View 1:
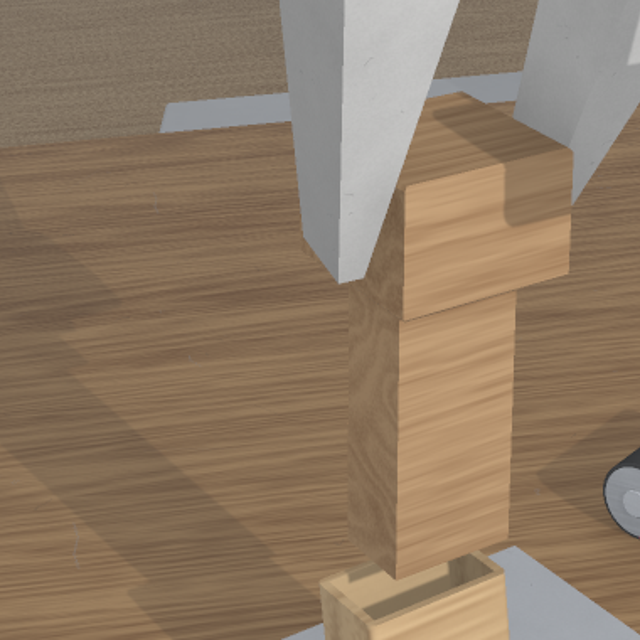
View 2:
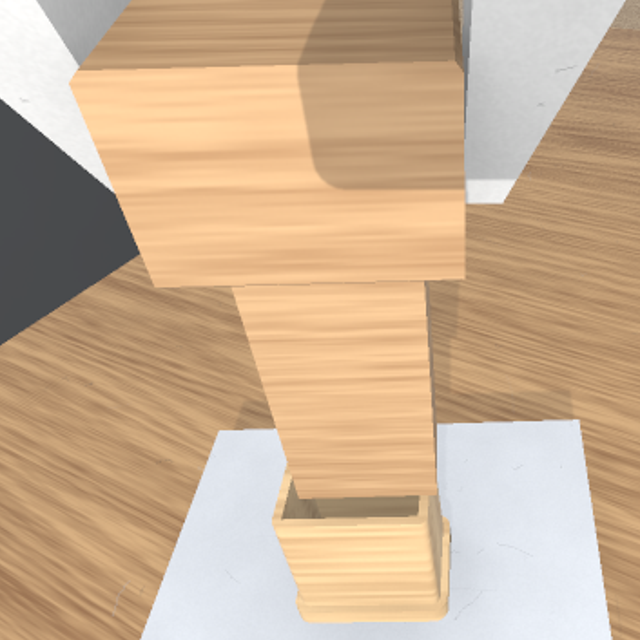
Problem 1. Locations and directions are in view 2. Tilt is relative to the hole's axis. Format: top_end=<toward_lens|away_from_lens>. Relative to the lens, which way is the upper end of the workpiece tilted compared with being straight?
top_end=toward_lens
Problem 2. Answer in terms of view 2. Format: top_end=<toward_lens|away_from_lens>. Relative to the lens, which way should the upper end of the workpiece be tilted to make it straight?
top_end=away_from_lens
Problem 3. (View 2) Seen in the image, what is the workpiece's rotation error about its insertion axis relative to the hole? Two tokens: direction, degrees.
anticlockwise 3
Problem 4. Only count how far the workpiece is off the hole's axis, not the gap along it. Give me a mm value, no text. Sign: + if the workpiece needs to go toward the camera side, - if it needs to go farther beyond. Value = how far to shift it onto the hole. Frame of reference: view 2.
-2
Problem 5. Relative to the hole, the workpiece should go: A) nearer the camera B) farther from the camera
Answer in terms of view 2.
B
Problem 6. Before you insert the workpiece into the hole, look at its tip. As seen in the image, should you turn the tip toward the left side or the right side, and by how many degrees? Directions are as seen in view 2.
The right side, 2 degrees
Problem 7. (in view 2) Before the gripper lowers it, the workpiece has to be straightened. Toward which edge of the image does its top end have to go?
Left
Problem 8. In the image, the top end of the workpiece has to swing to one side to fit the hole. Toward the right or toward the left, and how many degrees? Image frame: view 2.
Toward the left, 2°
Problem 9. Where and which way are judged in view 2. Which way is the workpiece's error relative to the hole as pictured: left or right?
Right
